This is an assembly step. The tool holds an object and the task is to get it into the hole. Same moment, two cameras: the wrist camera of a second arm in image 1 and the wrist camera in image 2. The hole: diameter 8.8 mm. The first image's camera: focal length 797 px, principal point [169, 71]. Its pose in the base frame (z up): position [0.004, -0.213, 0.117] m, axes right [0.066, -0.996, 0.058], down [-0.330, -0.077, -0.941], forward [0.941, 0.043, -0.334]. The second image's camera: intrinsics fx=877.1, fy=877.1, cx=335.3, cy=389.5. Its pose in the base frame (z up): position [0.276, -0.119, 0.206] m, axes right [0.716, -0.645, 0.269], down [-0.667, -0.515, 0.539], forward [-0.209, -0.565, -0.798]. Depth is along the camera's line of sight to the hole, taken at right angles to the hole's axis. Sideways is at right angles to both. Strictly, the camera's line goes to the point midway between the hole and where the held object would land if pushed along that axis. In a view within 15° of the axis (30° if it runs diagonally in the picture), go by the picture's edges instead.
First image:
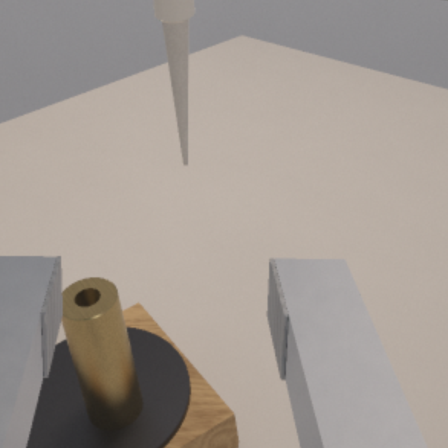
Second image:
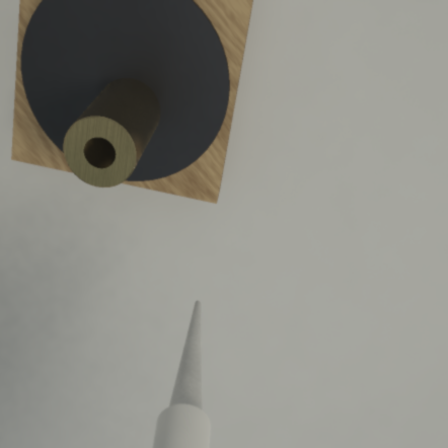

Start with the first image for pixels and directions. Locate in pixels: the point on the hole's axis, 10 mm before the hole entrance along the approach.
[81, 273]

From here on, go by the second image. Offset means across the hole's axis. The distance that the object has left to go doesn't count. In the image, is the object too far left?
No

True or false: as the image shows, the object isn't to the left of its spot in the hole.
True

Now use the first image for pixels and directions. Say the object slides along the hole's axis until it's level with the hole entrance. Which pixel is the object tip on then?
[205, 279]

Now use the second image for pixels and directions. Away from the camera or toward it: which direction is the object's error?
Away from the camera.

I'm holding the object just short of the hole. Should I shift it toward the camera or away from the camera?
I should shift it toward the camera.

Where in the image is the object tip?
[197, 303]

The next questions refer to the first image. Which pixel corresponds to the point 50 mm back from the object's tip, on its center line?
[174, 12]

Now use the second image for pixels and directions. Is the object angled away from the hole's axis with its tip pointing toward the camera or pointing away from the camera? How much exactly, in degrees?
Toward, 3°

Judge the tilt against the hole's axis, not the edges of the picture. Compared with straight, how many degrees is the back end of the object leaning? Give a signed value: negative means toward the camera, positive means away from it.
+3°

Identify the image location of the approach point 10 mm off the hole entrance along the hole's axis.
[92, 163]

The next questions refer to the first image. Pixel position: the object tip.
[185, 164]

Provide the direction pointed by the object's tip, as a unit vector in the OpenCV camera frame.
[0.07, 0.88, 0.48]

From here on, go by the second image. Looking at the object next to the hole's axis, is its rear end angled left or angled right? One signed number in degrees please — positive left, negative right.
-4

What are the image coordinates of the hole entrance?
[99, 152]

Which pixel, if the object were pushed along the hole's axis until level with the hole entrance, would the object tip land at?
[212, 238]

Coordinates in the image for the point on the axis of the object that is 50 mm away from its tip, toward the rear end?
[183, 426]

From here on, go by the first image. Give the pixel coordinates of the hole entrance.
[87, 297]

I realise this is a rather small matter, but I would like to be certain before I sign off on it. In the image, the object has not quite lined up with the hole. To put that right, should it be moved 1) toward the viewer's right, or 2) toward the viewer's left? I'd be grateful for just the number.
2
